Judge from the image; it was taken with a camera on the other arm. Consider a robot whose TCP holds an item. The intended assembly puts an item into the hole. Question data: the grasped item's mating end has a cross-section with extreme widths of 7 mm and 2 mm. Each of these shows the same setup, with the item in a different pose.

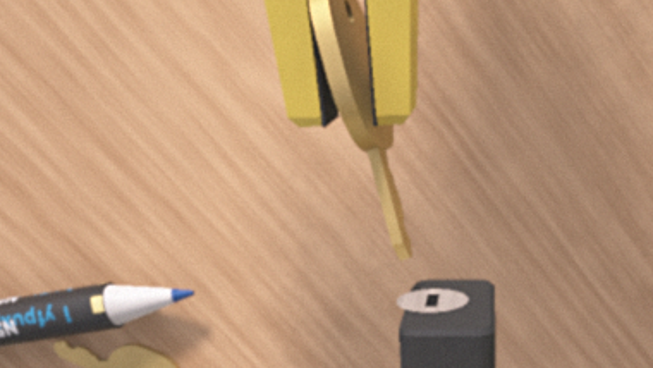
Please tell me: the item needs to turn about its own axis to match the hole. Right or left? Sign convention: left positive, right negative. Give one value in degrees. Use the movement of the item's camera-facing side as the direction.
-4.5
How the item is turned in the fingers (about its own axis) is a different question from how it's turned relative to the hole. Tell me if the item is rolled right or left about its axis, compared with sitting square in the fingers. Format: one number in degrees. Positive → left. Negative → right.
+5.8
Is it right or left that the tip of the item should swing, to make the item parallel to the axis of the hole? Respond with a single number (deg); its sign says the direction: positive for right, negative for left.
-12.4
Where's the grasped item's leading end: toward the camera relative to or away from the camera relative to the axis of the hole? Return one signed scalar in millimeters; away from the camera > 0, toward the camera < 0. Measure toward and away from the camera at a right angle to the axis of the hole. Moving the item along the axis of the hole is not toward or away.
+3
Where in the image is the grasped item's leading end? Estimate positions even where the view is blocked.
(406, 258)
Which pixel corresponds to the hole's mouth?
(432, 300)
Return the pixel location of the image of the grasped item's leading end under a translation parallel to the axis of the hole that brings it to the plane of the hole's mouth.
(408, 295)
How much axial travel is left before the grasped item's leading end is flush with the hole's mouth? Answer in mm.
7 mm

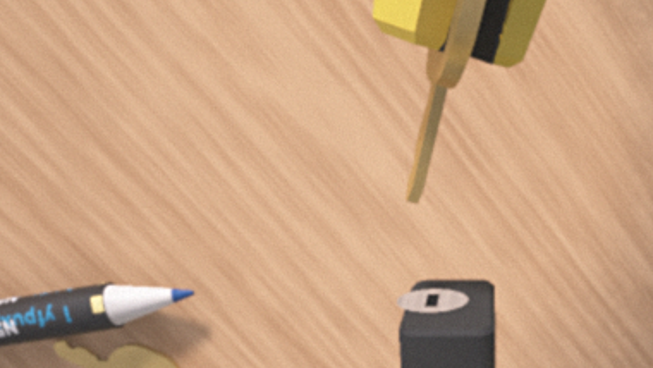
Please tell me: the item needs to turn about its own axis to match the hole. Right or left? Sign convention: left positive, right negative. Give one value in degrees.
+11.5
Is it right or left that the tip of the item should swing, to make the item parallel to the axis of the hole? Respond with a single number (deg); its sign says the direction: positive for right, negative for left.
+16.1
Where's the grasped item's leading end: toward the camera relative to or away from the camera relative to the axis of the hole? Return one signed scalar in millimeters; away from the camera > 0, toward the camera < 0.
+2
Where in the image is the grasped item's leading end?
(411, 201)
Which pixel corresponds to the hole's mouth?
(432, 300)
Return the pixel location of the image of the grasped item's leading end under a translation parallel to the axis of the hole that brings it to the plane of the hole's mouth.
(416, 298)
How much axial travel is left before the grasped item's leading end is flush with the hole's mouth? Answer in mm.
17 mm

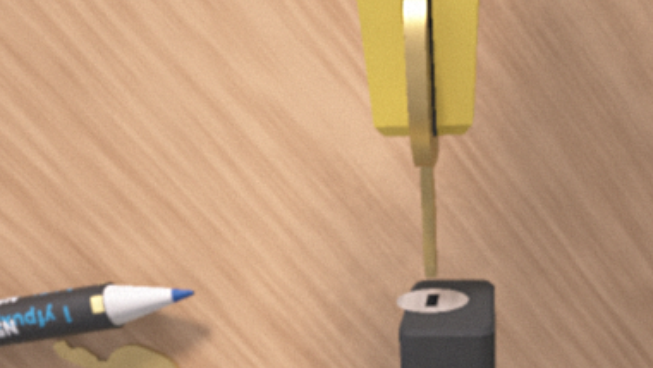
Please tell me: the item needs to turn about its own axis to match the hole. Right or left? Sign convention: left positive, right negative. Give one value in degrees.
0.0
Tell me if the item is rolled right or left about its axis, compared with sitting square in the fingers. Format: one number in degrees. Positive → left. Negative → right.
0.0
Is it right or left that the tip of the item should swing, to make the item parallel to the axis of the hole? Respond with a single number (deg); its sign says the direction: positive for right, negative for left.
0.0
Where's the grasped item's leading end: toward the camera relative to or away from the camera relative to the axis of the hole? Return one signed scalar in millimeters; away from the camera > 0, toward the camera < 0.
0
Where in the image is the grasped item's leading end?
(431, 275)
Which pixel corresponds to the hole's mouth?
(432, 300)
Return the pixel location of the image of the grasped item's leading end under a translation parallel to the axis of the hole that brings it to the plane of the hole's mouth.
(432, 300)
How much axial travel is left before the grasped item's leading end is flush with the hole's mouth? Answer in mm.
5 mm

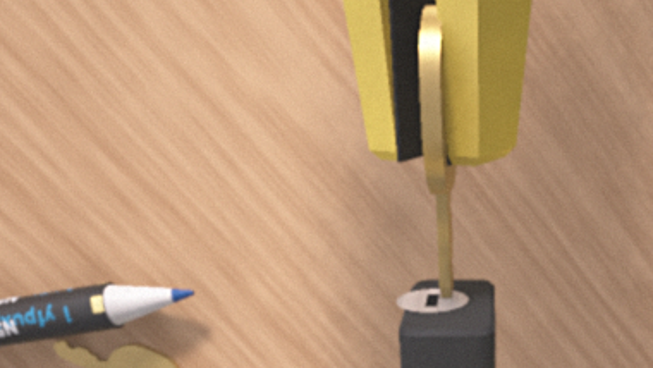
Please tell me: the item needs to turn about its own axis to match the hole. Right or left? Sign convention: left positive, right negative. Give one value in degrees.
-2.6
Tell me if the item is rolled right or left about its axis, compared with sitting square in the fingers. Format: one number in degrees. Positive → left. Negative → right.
-26.0
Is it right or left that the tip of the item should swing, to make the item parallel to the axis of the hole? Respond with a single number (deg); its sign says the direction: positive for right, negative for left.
-0.3
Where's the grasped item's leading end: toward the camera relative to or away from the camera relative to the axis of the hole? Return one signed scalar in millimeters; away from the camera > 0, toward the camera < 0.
+2
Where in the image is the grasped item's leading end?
(447, 296)
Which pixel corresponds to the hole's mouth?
(432, 300)
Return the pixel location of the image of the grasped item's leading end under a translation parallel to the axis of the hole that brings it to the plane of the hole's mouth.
(447, 297)
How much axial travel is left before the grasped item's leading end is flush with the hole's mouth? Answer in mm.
0 mm
